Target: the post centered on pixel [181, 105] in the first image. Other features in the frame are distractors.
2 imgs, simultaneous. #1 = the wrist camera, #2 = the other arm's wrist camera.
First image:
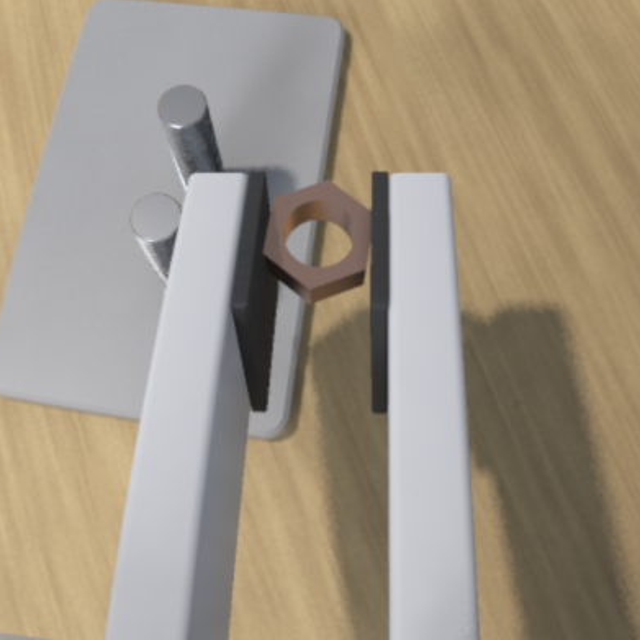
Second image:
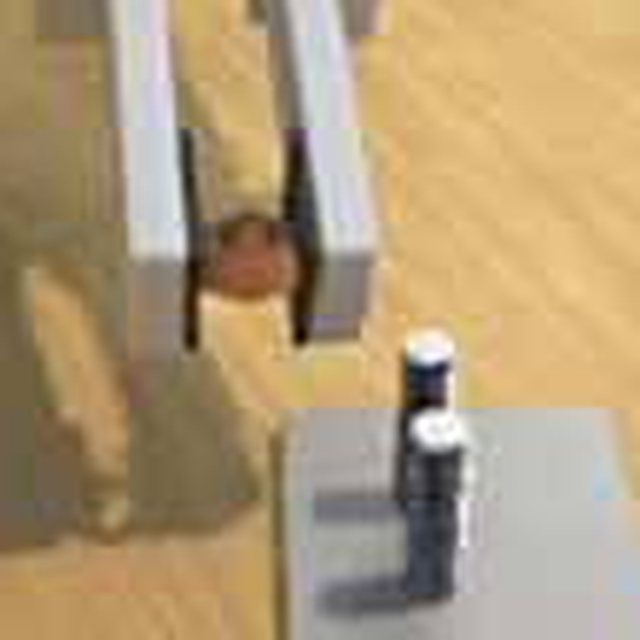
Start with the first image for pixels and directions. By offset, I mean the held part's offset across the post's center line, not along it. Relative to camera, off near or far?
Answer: Near
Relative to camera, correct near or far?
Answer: Far
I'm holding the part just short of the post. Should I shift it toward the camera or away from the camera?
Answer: I should shift it away from the camera.
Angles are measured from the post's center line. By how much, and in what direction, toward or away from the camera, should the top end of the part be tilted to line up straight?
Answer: 3° away from the camera
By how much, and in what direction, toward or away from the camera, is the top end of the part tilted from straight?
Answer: 3° toward the camera
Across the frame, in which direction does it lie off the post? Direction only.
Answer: right
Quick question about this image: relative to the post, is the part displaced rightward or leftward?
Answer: It's displaced rightward.
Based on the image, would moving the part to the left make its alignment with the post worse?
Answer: No
